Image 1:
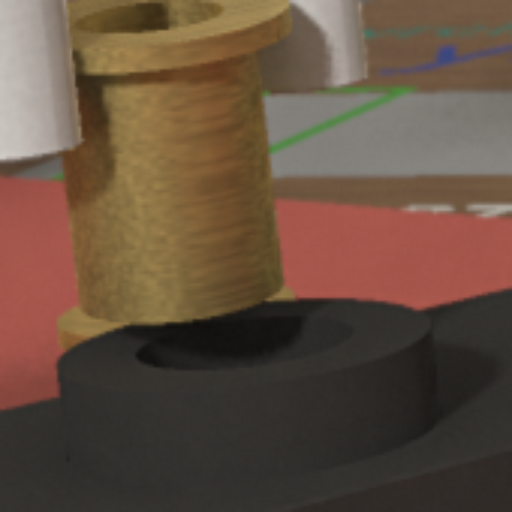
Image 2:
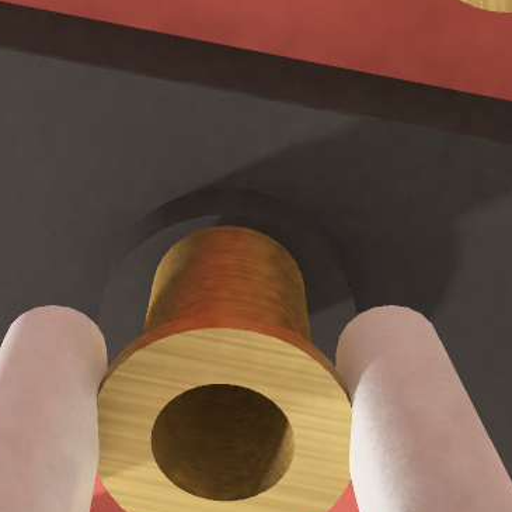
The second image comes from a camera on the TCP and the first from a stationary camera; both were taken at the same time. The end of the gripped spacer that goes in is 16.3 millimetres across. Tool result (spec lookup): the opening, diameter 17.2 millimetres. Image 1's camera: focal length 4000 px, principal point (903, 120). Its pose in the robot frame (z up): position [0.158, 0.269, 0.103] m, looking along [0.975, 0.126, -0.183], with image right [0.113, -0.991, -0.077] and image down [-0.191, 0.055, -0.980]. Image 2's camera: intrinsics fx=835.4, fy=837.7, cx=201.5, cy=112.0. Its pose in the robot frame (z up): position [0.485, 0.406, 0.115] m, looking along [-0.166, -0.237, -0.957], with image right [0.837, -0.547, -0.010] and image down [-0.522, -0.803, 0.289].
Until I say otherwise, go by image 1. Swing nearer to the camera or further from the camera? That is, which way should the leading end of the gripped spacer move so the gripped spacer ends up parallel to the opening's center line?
Nearer
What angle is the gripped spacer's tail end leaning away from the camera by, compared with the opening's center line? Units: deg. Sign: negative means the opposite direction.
-3.4
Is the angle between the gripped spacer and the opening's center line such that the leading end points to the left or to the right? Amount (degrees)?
Right, 0.2 degrees
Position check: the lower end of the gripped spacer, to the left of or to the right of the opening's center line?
Left
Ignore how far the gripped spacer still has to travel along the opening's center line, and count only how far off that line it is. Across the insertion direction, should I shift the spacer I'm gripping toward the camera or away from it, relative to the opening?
I should shift it toward the camera.
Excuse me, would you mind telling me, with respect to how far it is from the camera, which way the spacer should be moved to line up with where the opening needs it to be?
Nearer the camera
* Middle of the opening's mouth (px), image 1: (244, 342)
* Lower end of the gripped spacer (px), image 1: (182, 293)
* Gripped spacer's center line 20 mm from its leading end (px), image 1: (153, 51)
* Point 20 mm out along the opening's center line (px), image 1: (217, 95)
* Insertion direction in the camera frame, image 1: [0.08, 0.98, 0.18]
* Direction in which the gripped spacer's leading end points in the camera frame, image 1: [0.07, 0.97, 0.24]
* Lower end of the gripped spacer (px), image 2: (228, 294)
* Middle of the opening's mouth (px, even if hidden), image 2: (227, 334)
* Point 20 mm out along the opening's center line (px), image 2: (231, 454)
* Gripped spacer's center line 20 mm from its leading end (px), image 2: (223, 420)
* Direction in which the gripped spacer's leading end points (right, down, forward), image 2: [0.05, -0.33, 0.94]
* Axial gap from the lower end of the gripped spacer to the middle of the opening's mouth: 3 mm
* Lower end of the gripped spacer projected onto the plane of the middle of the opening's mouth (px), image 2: (227, 279)
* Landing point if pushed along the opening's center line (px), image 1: (186, 334)
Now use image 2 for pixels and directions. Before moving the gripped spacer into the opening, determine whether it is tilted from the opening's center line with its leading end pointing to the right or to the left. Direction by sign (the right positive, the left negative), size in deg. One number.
2.4
